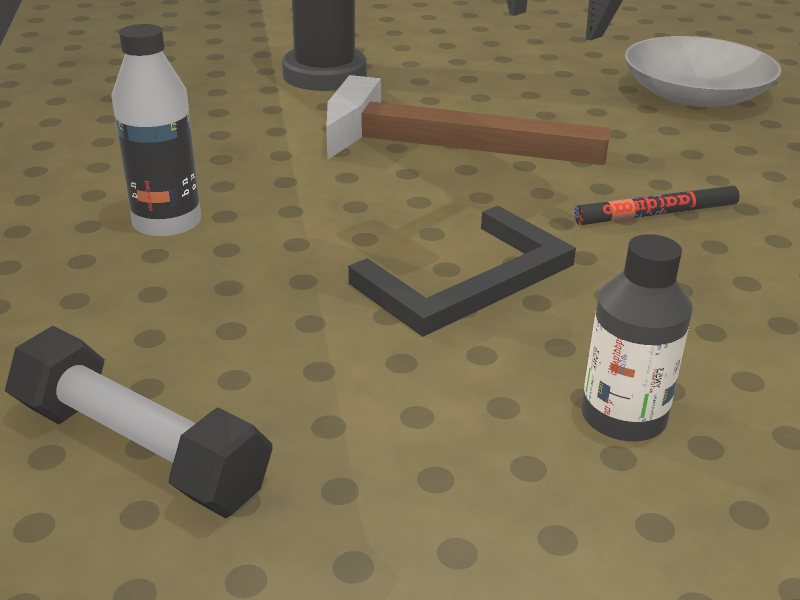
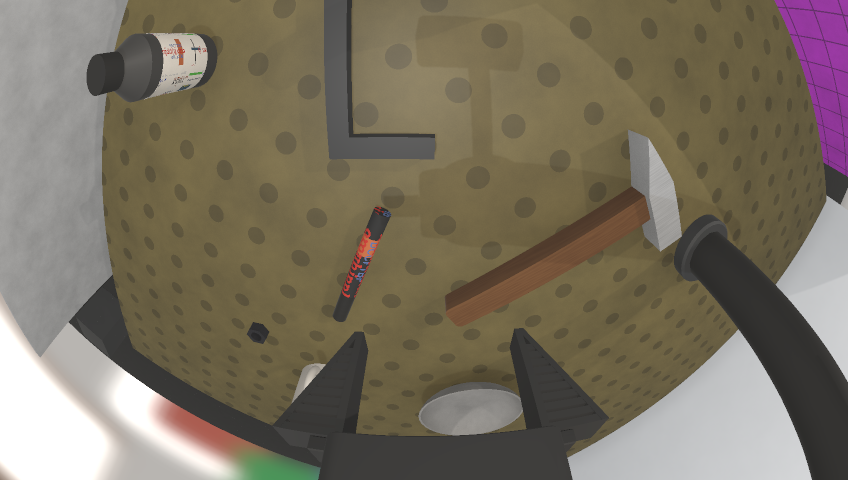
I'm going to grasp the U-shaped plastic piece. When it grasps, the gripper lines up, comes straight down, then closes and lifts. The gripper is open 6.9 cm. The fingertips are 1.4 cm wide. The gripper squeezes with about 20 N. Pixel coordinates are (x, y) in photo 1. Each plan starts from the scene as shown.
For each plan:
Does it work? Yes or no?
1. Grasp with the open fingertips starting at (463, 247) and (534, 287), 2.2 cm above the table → No
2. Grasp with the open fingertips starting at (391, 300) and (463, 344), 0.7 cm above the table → No
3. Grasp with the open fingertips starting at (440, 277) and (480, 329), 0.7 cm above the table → Yes
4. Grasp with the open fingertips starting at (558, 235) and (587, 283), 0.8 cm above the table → No
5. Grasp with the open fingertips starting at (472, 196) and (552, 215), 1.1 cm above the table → No
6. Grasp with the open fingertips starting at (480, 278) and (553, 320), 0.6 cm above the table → Yes
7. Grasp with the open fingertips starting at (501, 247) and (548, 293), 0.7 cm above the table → Yes
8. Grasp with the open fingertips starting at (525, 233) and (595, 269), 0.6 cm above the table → No
